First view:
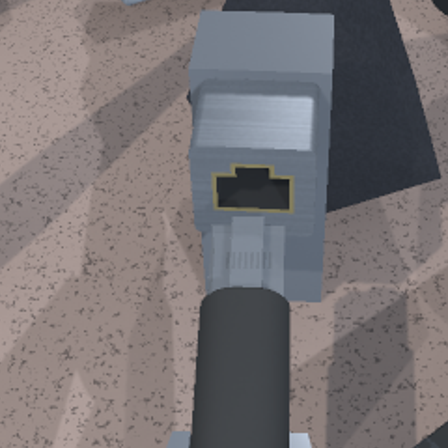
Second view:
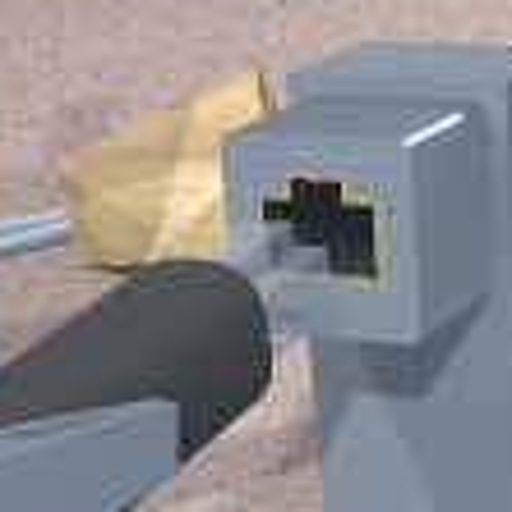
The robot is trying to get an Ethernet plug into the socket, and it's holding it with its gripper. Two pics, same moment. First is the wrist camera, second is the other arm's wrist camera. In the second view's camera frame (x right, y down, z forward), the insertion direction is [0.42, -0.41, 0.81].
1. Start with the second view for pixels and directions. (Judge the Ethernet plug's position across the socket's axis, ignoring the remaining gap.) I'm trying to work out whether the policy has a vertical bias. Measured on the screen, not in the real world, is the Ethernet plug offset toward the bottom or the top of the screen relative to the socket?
Bottom

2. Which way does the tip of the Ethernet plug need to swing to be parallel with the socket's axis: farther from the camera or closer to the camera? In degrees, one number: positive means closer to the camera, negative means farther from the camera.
0

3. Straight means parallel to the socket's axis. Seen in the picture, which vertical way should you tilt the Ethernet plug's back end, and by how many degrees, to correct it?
Up, 5°

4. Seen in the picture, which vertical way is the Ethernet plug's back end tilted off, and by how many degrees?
Down, 5°

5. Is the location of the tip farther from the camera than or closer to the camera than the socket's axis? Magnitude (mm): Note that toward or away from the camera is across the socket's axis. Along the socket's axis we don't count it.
0.7 mm farther

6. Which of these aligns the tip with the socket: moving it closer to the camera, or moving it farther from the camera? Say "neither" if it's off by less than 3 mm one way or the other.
neither
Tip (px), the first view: (248, 237)
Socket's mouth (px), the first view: (253, 193)
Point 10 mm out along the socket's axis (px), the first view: (248, 235)
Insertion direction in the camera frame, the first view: [0.07, -0.78, 0.63]
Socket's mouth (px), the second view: (319, 238)
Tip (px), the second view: (276, 276)
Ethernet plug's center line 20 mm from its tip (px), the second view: (179, 351)
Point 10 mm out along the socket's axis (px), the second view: (270, 264)
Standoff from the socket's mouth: 9.0 mm
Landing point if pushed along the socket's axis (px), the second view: (320, 252)
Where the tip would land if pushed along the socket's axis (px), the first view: (253, 198)
